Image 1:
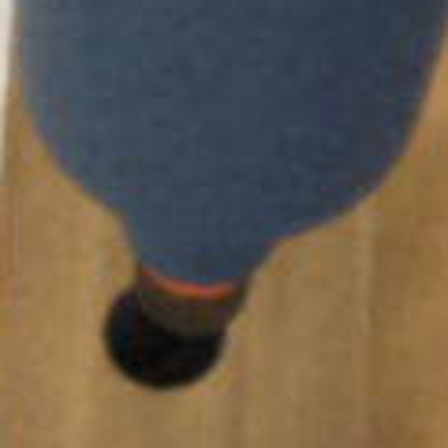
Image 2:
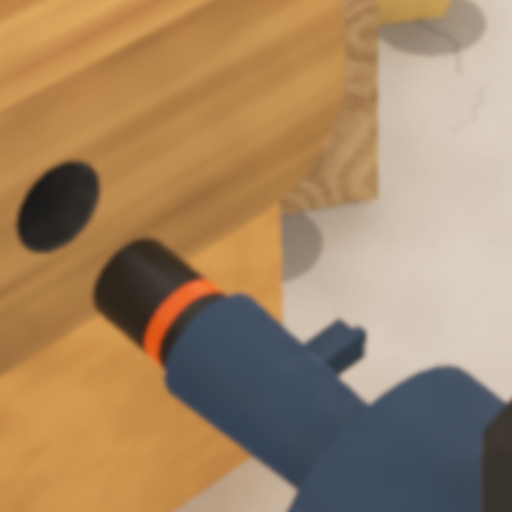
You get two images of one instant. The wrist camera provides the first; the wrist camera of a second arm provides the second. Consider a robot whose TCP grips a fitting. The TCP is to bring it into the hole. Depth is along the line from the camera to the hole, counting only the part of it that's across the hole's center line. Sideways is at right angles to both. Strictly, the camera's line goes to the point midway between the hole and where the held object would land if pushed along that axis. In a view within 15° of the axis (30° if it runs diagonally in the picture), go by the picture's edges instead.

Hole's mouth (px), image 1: (164, 332)
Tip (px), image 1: (191, 282)
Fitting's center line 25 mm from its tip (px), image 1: (221, 69)
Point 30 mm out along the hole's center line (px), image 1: (138, 97)
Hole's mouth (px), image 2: (58, 207)
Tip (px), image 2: (127, 275)
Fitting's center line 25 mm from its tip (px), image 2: (365, 474)
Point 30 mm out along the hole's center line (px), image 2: (334, 414)
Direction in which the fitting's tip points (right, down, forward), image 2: [-0.70, -0.55, 0.46]
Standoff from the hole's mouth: 7.8 mm
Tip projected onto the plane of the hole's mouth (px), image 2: (62, 226)
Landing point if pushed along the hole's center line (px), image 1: (195, 332)
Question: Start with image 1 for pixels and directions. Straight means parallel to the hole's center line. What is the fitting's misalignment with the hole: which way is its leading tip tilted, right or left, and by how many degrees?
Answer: Left, 5 degrees
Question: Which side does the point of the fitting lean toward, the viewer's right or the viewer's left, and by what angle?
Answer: The viewer's left, 5°
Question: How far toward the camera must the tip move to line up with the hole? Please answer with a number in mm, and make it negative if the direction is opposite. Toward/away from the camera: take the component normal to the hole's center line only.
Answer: -0.2
